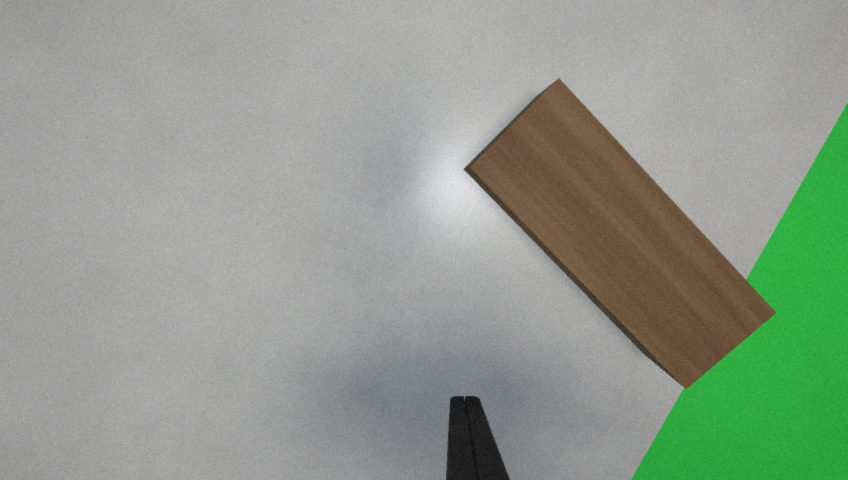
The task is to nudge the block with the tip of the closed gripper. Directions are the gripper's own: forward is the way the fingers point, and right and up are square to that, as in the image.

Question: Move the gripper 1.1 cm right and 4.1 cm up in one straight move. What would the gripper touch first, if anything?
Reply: Nothing

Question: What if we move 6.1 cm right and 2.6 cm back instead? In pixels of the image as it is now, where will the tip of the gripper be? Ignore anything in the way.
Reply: (705, 453)

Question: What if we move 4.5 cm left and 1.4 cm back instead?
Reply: (314, 425)

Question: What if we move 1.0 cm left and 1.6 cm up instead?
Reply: (433, 353)
